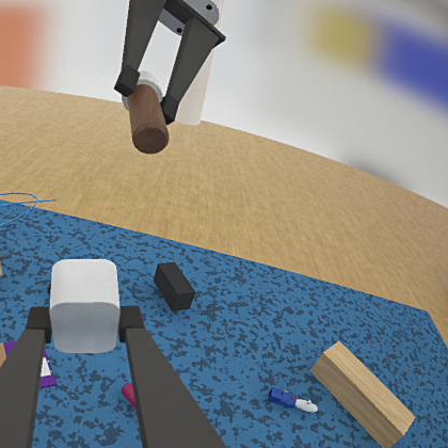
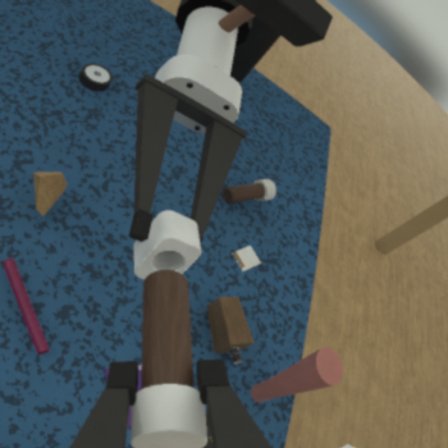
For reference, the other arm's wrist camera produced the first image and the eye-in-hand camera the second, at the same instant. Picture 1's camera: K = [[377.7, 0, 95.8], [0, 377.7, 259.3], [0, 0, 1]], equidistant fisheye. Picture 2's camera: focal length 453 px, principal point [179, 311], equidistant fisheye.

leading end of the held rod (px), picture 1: [151, 140]
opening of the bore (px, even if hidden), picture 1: [84, 286]
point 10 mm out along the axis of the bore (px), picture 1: [84, 270]
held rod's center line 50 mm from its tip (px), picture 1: [143, 102]
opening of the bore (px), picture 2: [168, 262]
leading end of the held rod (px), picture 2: [165, 281]
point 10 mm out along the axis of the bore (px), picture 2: [169, 274]
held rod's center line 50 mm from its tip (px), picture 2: [167, 381]
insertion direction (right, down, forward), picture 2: [-0.08, -0.81, 0.58]
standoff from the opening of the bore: 0.0613 m
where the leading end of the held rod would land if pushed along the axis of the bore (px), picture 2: [158, 193]
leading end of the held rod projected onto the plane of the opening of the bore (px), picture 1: [172, 217]

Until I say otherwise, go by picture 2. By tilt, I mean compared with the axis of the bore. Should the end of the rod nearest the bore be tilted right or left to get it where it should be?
left

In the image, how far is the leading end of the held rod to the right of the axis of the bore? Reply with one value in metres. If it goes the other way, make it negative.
-0.0023

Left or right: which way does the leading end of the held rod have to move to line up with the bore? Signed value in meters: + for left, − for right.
-0.0023

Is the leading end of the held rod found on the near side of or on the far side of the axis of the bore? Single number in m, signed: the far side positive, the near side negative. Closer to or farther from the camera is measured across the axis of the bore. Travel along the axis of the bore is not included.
-0.0563

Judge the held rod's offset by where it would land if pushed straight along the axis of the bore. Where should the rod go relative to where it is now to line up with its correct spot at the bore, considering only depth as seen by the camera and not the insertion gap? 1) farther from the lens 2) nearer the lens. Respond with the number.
1

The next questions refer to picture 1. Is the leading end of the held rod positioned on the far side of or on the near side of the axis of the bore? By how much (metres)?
near side, 0.0382 m

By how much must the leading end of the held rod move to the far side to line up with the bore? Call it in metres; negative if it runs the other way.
0.0382
